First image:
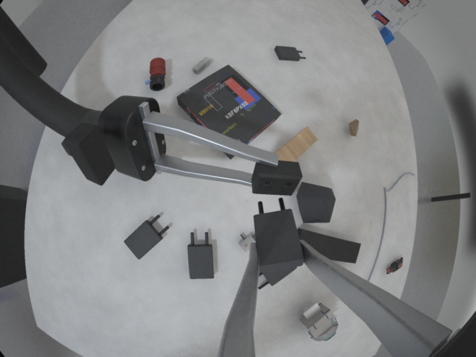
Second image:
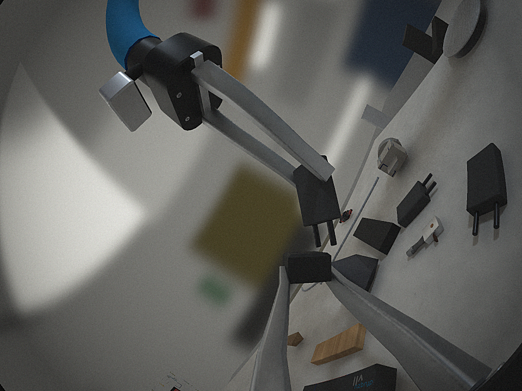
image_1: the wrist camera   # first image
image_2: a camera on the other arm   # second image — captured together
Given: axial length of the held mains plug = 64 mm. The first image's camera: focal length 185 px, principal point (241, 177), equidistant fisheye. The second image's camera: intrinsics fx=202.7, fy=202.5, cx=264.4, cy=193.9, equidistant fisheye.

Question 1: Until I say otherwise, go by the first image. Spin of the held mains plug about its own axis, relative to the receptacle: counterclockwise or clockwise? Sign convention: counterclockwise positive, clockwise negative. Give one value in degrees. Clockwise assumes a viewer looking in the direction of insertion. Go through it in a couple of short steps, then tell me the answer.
Across its tip, its midline runs from (257, 202) to (282, 198)
Matched to the receptacle, that would run from (257, 199) to (282, 201)
So it's rolled about 19° counterclockwise
So: 19

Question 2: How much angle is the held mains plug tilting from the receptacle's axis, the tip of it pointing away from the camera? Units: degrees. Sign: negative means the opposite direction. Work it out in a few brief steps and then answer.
If it were straight, the held mains plug would be seen about 58° from end-on
It's seen about 50° from end-on
Its back end leans 58 - 50 = 8° toward the camera, so its tip points away from the camera
So: 8

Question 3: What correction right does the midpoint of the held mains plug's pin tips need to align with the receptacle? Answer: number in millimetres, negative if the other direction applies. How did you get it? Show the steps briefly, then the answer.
Tip at (270, 200), receptacle at (278, 184)
Gap along the axis ≈ 3.9 mm
Pushed straight in, it lands at (269, 196)
Its miss has a component of 10.5 px left
Scale that way ≈ 1.13 px/mm
Offset = 10.5 / 1.13 = 9.3 mm
So: 9.3

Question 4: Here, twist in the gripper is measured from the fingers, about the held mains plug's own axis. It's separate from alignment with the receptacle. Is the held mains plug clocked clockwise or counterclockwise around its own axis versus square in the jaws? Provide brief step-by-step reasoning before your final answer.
Across its tip, its midline runs from (257, 202) to (282, 198)
Square in the fingers, that would run from (257, 200) to (282, 200)
So it's rolled about 12° counterclockwise
So: counterclockwise

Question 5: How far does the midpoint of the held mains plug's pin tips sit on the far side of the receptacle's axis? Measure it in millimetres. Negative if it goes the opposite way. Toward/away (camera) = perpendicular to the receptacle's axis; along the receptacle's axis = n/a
17.8

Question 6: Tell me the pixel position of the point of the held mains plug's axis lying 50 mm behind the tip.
(278, 250)

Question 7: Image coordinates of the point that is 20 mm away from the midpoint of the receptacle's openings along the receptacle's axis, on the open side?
(281, 204)

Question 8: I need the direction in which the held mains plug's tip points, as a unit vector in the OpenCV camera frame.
[-0.03, -0.66, 0.75]

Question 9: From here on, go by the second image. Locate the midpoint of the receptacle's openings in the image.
(298, 252)

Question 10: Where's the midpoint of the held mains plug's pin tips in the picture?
(325, 246)

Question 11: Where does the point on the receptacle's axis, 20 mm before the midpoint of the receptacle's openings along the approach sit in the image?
(298, 225)

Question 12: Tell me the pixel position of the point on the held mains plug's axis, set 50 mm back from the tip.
(312, 180)

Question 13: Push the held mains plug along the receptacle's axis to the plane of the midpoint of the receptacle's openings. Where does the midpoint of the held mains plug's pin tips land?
(326, 251)

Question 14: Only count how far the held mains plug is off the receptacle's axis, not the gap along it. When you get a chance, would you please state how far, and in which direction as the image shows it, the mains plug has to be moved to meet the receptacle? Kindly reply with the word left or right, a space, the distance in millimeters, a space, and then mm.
left 20.0 mm

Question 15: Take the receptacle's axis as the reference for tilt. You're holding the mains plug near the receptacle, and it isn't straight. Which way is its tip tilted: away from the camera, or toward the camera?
away
